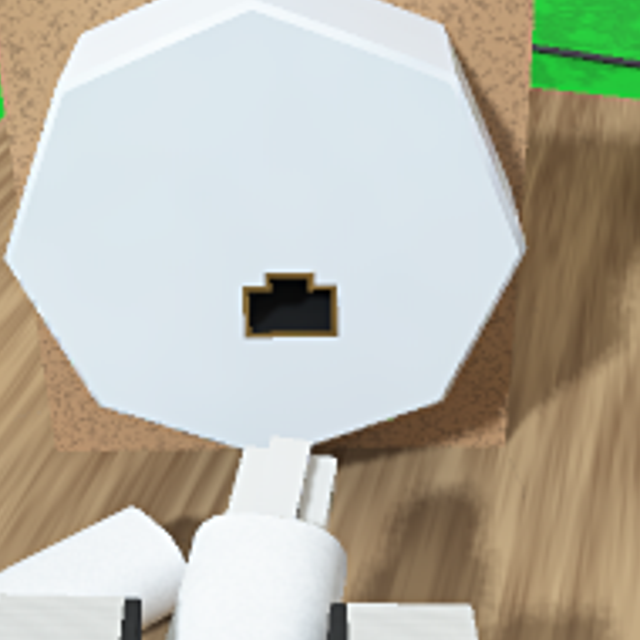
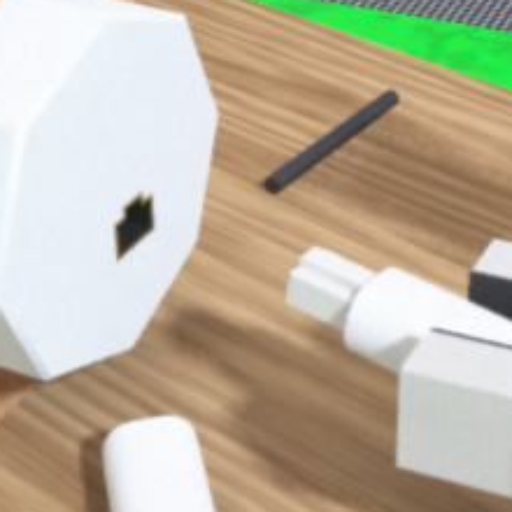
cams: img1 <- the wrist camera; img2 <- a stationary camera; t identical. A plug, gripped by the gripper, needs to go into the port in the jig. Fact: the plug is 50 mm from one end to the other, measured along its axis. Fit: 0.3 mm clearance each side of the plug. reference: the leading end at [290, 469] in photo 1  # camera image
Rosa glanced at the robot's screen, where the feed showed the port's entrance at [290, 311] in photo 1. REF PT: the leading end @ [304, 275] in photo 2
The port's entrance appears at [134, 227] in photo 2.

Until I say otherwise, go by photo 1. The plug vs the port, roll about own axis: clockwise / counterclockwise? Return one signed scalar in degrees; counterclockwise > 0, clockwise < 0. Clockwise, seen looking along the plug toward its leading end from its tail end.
-4
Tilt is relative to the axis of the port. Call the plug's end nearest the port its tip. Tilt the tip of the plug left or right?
Left
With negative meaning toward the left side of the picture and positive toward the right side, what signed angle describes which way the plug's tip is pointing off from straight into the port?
+7°
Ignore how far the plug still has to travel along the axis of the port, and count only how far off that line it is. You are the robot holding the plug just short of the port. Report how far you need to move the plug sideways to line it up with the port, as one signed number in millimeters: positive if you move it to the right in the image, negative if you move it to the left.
-1 mm
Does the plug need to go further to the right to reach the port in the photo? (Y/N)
N
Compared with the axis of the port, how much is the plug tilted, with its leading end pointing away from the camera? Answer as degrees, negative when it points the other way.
-6
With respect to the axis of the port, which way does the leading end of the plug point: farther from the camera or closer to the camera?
closer
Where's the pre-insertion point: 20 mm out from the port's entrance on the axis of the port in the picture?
[287, 386]
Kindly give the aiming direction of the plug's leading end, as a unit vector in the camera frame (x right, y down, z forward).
[0.16, -0.73, 0.67]
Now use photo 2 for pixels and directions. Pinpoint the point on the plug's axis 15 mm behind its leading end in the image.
[369, 306]
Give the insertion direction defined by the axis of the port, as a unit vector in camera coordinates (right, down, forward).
[-0.91, -0.21, 0.35]
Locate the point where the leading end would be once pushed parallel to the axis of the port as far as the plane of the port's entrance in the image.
[136, 227]
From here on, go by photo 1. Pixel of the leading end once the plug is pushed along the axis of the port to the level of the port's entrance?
[295, 315]
